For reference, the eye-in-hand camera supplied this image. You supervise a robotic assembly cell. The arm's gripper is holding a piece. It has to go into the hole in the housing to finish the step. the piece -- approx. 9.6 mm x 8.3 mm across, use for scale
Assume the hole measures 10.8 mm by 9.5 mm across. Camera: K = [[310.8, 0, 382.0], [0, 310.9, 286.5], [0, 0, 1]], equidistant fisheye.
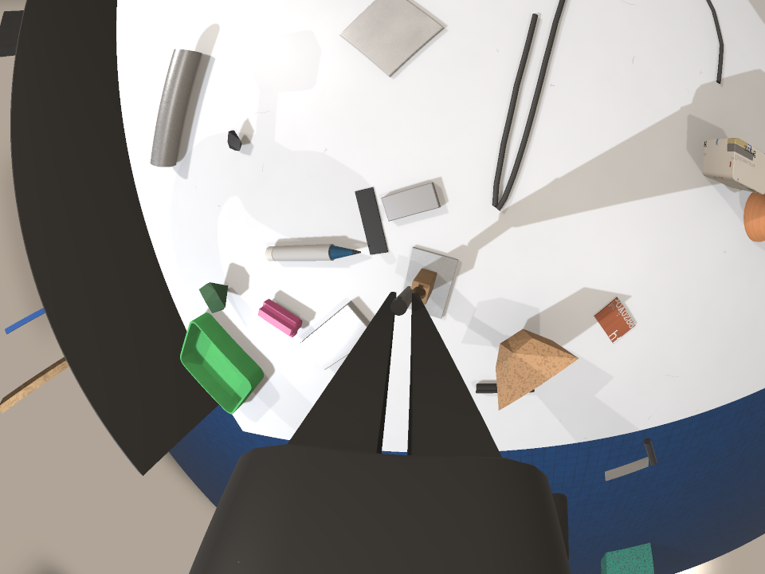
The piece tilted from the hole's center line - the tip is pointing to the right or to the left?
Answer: Left

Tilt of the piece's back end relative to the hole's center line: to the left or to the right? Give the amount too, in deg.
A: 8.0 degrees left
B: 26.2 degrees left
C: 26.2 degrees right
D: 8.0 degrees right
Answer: D

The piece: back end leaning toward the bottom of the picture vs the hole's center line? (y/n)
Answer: No

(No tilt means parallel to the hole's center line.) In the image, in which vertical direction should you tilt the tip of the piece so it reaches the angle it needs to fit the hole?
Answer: Up

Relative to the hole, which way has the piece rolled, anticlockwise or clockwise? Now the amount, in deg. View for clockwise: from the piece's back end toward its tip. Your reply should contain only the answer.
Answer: Anticlockwise, 8.7 degrees

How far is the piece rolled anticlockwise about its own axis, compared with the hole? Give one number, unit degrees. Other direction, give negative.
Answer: 8.7

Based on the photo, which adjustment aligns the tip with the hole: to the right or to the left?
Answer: Right

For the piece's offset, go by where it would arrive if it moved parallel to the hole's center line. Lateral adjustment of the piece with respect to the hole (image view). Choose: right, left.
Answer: Right
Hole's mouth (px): (419, 292)
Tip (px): (408, 294)
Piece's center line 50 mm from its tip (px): (398, 307)
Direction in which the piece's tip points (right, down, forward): [0.18, -0.10, 0.98]
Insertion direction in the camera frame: [0.33, -0.36, 0.87]
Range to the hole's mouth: 21.0 cm
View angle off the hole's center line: 26.0 degrees
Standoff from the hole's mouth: 8 mm
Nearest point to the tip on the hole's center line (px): (416, 297)
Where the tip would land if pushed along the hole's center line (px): (411, 290)
